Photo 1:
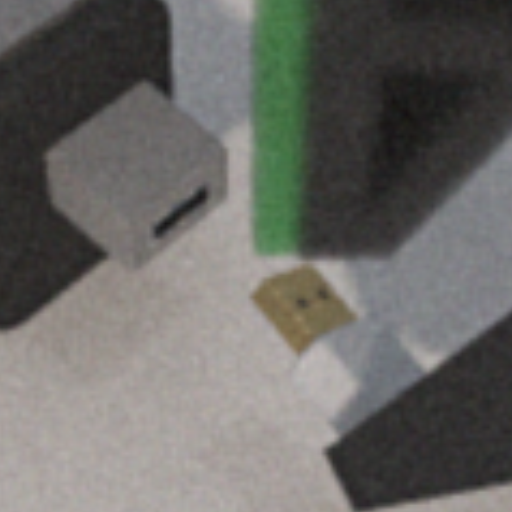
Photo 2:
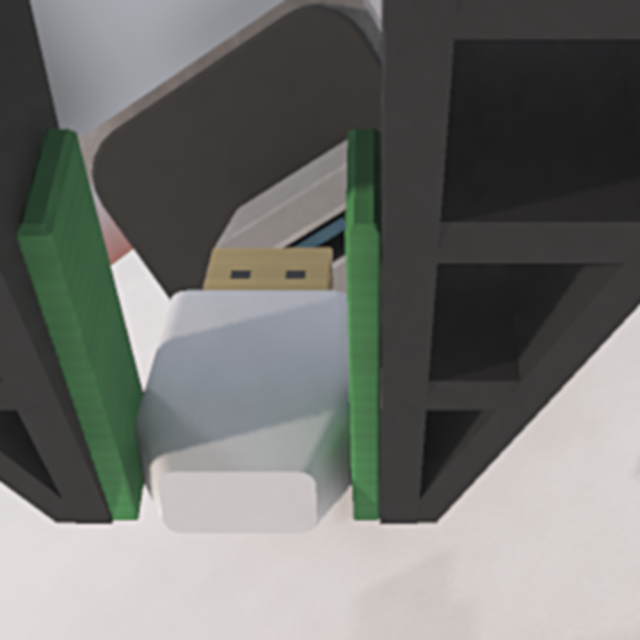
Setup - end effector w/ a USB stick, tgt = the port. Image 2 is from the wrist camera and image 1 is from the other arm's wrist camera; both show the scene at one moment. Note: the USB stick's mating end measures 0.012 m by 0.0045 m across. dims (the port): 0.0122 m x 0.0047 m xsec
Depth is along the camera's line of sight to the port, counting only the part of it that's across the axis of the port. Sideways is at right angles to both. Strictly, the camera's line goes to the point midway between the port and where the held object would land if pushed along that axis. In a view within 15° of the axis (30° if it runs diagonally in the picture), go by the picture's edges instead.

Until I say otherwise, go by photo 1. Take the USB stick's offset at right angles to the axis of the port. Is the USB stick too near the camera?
Yes
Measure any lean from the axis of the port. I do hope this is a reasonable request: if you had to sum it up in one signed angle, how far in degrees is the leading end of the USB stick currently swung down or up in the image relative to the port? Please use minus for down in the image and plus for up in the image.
+9.9°
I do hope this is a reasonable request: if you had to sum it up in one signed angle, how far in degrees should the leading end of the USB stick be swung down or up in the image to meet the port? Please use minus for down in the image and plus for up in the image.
-9.9°
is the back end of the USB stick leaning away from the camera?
yes
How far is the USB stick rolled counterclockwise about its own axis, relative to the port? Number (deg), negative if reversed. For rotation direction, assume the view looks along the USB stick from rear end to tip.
-32.0
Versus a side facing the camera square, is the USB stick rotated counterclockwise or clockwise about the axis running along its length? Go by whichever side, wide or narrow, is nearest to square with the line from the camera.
Counterclockwise
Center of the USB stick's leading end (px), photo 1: (280, 278)
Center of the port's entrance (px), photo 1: (180, 211)
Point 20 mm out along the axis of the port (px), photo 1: (273, 290)
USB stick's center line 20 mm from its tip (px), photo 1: (367, 384)
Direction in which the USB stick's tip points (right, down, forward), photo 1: [-0.62, -0.72, 0.33]
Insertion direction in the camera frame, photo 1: [-0.70, -0.55, 0.45]
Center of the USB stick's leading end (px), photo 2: (273, 266)
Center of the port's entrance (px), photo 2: (315, 250)
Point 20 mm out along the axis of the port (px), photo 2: (302, 300)
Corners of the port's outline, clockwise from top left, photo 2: (262, 259), (348, 207), (369, 240), (284, 292)
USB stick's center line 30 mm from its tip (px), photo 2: (246, 446)
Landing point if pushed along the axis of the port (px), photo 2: (292, 217)
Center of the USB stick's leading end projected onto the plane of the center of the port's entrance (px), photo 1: (179, 193)
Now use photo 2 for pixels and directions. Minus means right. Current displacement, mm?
2.7 mm
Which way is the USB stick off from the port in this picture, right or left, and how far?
Left, 2.7 mm
